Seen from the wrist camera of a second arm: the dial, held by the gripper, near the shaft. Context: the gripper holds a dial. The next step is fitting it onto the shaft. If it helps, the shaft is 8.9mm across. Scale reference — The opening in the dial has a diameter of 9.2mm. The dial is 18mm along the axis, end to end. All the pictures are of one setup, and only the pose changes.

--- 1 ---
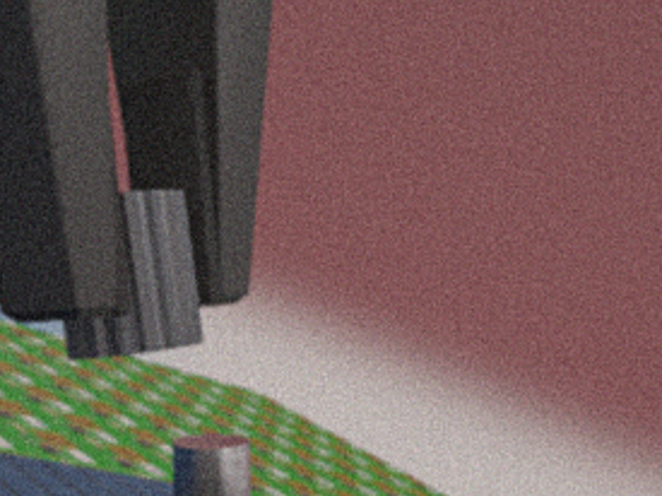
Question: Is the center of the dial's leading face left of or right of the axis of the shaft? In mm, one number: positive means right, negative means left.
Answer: -8
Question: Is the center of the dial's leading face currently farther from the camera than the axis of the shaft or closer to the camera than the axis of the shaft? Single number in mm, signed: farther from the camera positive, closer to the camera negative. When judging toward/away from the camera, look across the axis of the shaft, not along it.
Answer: 8
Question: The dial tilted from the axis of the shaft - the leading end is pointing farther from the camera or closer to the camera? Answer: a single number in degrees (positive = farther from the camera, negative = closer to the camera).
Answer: -3.7
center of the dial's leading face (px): (136, 351)
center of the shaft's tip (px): (211, 441)
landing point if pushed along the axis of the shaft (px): (139, 429)

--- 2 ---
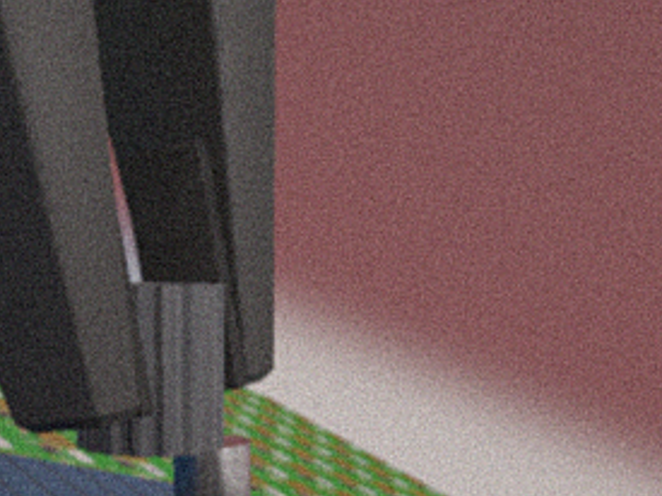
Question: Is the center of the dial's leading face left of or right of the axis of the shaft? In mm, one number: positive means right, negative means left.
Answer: -7
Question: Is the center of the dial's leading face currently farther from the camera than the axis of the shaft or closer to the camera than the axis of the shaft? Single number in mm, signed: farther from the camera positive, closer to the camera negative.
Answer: -4
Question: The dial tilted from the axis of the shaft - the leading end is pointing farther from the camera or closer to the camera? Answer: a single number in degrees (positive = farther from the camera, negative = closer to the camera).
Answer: -1.7
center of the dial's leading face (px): (150, 444)
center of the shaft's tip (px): (211, 441)
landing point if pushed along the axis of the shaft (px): (150, 448)

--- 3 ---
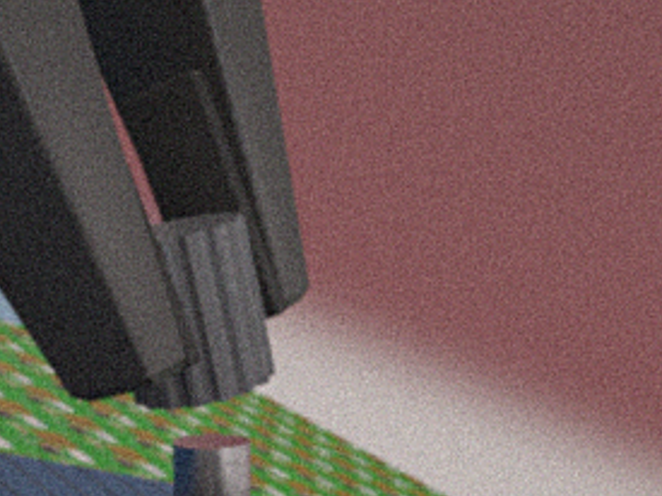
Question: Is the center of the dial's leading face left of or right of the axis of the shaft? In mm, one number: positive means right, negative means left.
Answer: -1
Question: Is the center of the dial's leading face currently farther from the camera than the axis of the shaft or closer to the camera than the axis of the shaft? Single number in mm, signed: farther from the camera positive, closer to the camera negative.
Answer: -1
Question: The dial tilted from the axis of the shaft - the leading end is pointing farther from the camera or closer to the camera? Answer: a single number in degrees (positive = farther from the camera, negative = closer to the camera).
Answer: 6.9
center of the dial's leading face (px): (205, 385)
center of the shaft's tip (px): (211, 441)
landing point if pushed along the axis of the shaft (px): (206, 443)

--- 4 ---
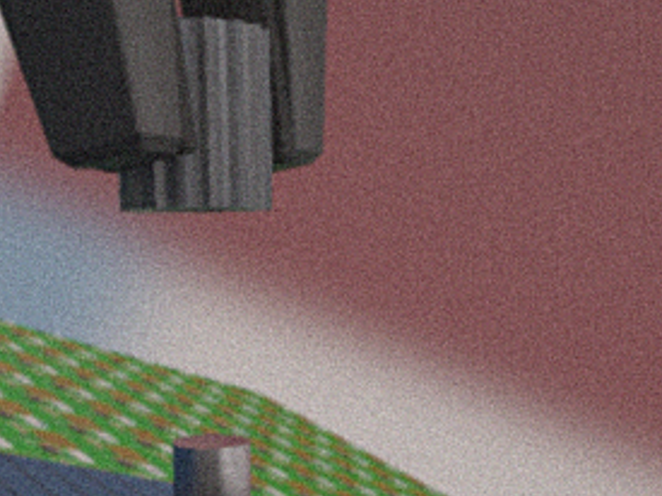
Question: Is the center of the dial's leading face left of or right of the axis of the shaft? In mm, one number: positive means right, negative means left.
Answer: -1
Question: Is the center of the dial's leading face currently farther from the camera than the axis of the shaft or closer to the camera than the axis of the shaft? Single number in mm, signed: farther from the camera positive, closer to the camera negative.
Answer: -4
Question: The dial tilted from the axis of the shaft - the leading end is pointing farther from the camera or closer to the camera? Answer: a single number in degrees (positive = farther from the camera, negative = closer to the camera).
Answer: -1.6
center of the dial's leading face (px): (196, 210)
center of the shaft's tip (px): (211, 441)
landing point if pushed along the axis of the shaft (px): (200, 448)

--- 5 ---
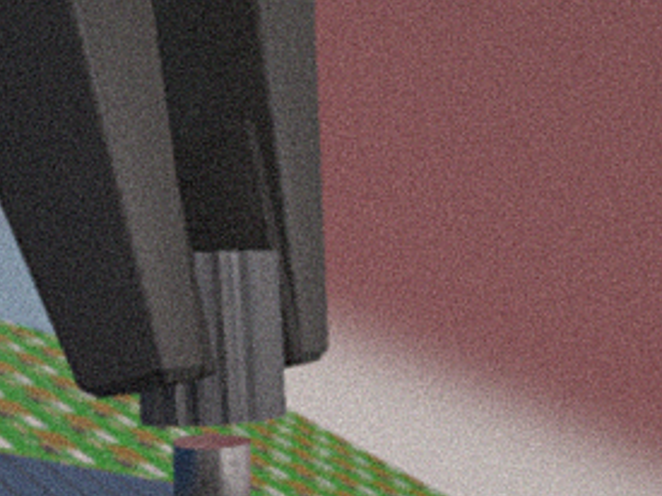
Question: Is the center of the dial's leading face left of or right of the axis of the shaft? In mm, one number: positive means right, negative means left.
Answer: 0
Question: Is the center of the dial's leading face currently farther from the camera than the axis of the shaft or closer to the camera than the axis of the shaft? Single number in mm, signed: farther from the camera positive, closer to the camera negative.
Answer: -4
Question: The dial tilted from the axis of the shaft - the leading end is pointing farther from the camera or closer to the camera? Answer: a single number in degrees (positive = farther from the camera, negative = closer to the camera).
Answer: -4.8
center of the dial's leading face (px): (213, 419)
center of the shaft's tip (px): (211, 441)
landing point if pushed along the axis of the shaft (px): (214, 448)

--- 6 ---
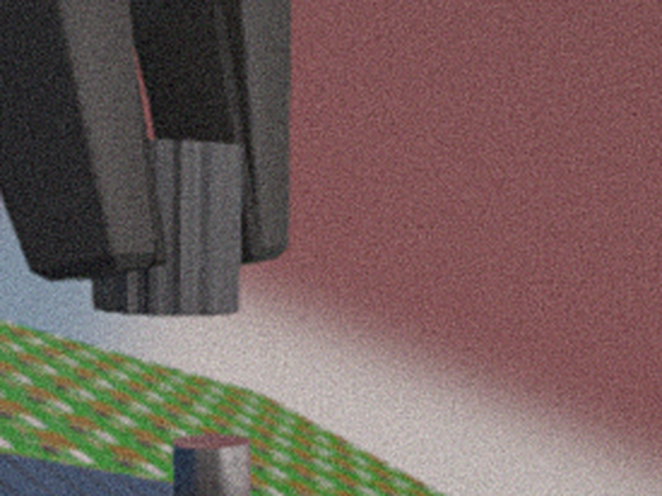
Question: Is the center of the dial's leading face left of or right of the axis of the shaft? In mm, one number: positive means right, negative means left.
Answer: -5
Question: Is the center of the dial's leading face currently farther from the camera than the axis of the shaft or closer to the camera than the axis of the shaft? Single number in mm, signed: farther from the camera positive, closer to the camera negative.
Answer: 0
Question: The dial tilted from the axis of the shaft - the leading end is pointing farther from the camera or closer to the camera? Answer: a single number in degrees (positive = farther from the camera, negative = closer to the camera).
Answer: 0.9
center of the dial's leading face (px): (166, 309)
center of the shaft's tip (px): (211, 441)
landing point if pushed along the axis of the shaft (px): (169, 442)

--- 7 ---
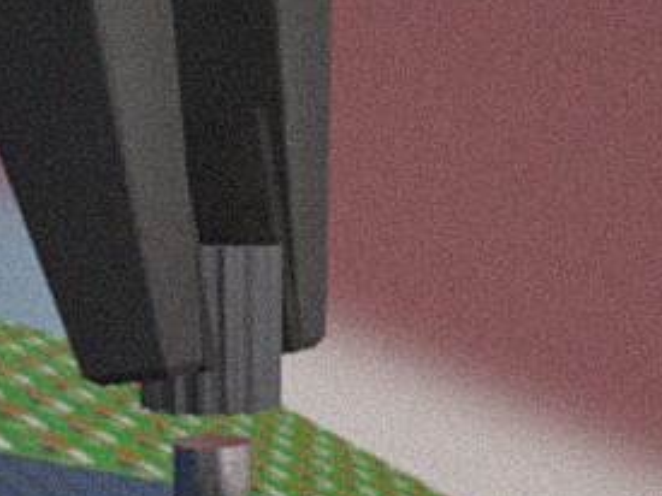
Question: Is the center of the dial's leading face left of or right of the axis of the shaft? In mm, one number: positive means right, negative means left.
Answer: 0
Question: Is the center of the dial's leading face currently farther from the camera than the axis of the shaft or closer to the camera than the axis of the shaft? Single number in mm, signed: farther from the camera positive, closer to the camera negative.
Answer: 0
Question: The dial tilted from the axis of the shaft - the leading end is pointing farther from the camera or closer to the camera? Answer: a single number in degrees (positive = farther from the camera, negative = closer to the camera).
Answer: 0.0
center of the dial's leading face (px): (210, 404)
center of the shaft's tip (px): (211, 441)
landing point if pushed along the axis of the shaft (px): (211, 441)

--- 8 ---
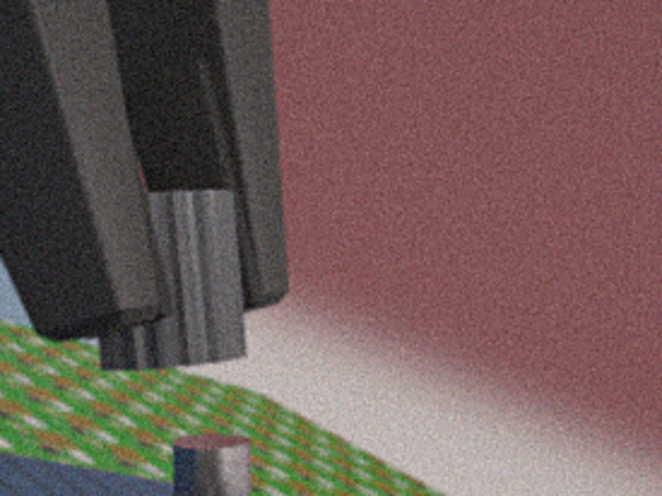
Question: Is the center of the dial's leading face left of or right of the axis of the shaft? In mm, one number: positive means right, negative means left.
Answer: -4
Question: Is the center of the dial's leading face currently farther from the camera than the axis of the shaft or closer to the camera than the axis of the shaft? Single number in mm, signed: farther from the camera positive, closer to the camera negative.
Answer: -3
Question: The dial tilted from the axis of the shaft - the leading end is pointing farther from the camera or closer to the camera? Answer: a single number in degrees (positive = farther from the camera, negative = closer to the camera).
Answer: -3.2
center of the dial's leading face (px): (174, 362)
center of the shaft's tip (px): (211, 441)
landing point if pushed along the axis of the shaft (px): (176, 446)
